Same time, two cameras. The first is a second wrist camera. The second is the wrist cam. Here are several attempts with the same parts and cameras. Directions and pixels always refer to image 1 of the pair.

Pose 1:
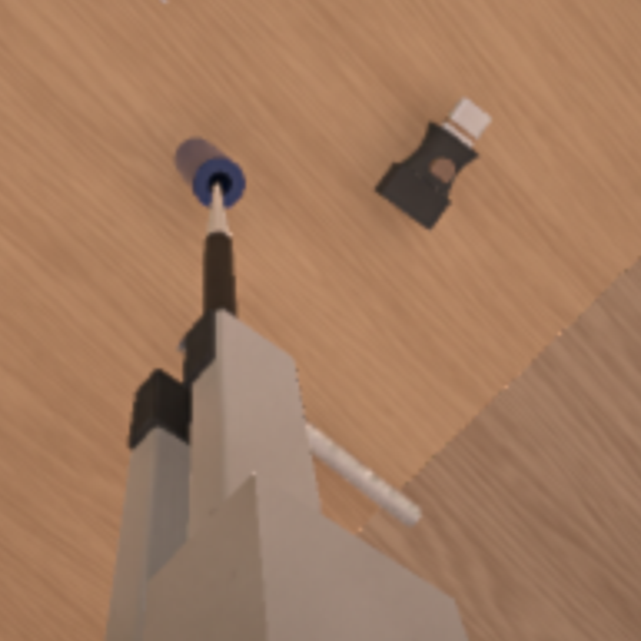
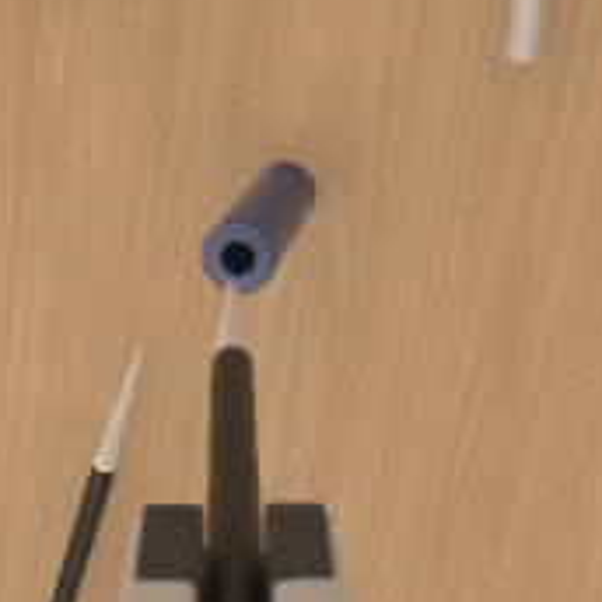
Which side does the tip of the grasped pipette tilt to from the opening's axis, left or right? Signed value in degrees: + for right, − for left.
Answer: 8

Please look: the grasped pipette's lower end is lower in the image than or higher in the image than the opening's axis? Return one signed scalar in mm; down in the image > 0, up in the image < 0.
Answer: -1

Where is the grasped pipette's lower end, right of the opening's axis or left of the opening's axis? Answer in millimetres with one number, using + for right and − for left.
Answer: -2

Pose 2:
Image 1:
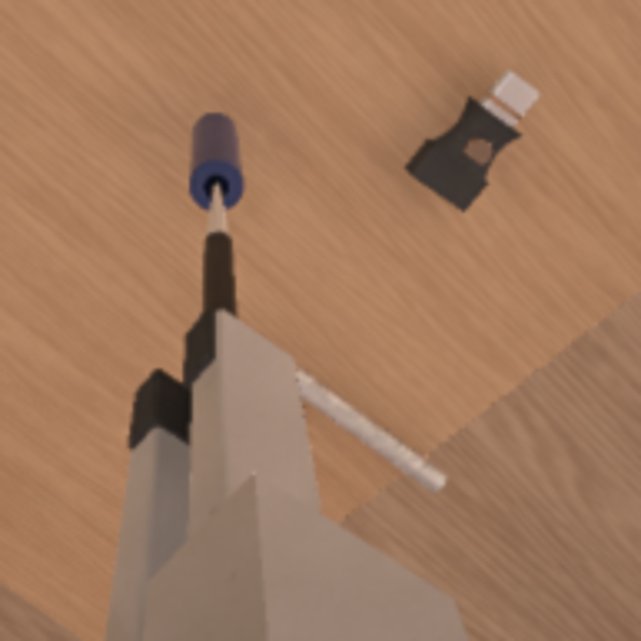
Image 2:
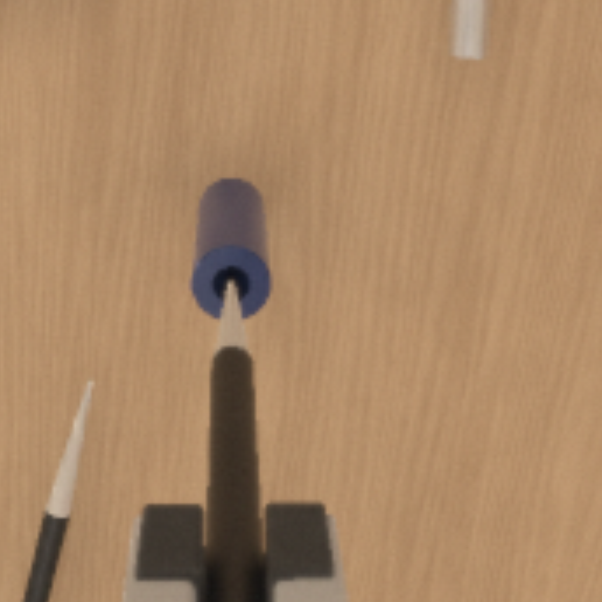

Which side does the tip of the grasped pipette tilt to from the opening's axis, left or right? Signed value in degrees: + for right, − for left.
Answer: 0

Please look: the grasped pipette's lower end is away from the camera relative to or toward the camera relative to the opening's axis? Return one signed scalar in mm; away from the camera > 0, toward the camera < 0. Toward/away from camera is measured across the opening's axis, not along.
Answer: 0

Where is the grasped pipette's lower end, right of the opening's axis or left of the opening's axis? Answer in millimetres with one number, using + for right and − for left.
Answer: 0
